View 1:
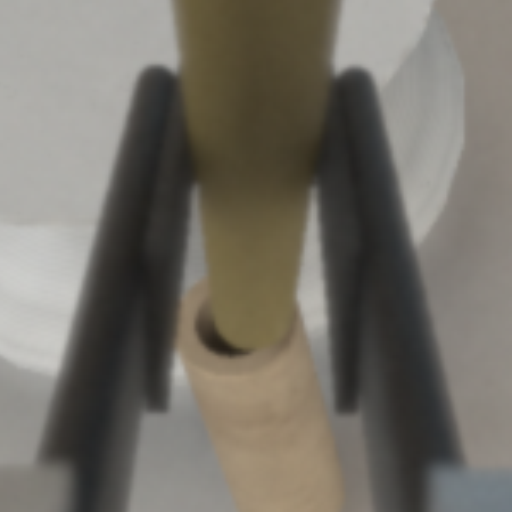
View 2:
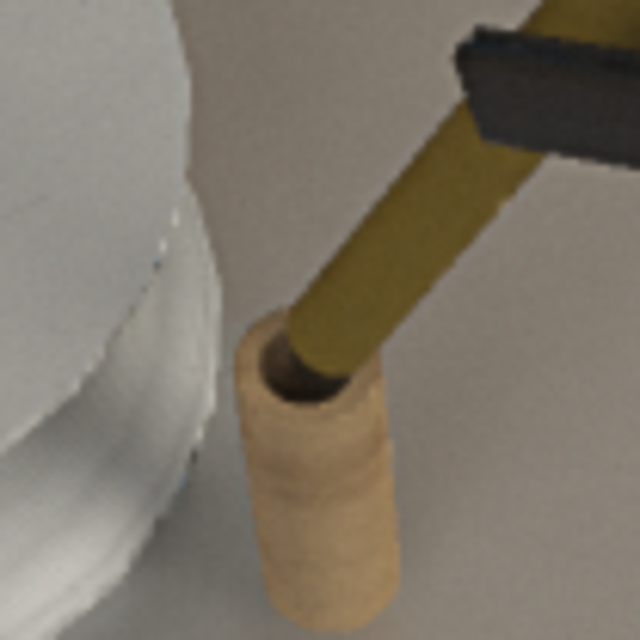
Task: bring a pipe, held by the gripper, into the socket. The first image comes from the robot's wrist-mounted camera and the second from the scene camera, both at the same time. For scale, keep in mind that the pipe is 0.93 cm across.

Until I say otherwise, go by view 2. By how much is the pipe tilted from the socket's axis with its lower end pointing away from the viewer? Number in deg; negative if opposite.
10.4
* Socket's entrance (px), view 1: (235, 319)
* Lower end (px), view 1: (253, 307)
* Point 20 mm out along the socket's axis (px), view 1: (203, 217)
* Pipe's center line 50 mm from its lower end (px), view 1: (254, 192)
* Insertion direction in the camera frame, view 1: [0.15, 0.75, 0.65]
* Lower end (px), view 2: (331, 332)
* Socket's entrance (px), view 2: (306, 364)
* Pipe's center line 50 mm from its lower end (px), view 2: (515, 114)
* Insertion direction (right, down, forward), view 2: [0.03, 0.43, 0.90]
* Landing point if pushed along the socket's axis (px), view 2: (333, 353)
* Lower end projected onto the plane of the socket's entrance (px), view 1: (258, 326)
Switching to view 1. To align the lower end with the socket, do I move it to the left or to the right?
Left
